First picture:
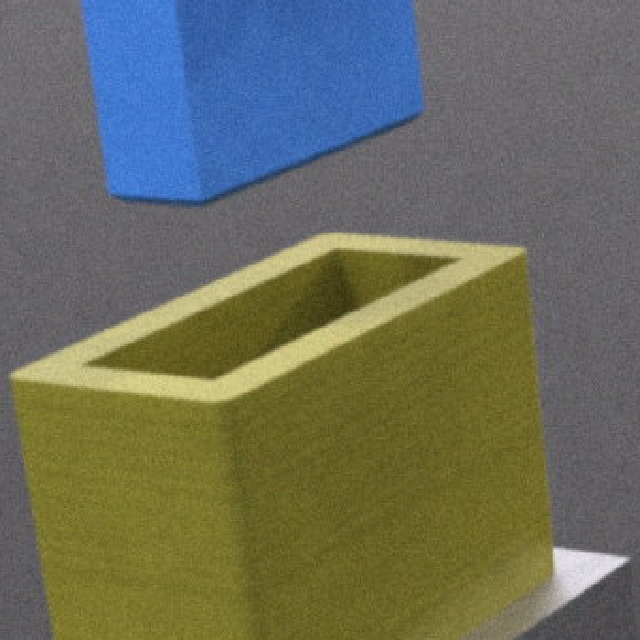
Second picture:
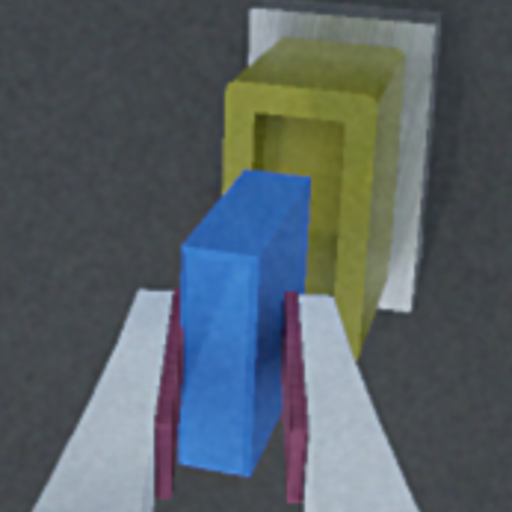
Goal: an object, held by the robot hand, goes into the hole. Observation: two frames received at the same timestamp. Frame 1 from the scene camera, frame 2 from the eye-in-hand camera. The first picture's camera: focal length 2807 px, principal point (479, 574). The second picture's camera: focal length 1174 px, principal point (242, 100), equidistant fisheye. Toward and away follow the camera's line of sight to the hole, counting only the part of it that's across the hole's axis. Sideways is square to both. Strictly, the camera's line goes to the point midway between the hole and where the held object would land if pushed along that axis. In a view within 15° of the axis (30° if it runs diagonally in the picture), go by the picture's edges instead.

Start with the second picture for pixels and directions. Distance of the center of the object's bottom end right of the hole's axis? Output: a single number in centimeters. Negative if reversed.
0.11
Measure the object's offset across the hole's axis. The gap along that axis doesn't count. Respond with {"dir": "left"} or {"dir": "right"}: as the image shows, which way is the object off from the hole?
{"dir": "right"}
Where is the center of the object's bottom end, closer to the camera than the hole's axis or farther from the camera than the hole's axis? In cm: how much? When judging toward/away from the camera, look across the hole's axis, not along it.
Farther, 0.20 cm
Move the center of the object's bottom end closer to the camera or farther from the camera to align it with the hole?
Closer
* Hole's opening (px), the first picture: (279, 309)
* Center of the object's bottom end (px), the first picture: (274, 160)
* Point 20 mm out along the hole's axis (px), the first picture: (252, 99)
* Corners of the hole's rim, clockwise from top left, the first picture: (80, 365), (336, 248), (462, 258), (213, 380)
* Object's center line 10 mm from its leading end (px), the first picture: (261, 54)
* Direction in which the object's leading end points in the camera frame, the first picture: [0.09, 0.93, 0.36]
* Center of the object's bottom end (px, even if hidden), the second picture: (274, 272)
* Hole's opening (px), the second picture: (293, 228)
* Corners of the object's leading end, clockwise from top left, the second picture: (252, 173), (305, 180), (295, 364), (245, 356)
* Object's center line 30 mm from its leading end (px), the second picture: (221, 359)
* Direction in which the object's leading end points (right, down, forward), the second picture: [0.27, -0.27, 0.93]
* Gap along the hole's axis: 1.37 cm
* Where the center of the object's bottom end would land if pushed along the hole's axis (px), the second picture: (294, 240)
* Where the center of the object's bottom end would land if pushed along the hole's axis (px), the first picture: (292, 302)
